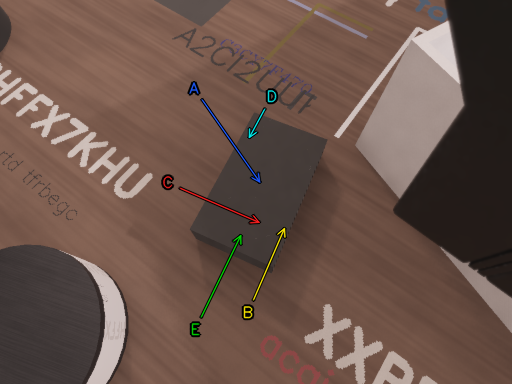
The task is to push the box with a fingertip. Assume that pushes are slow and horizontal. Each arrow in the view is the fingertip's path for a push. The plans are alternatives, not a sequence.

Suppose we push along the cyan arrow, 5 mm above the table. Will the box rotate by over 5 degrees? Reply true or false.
true

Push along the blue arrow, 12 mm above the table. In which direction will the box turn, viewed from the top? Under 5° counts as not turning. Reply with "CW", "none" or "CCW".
CW
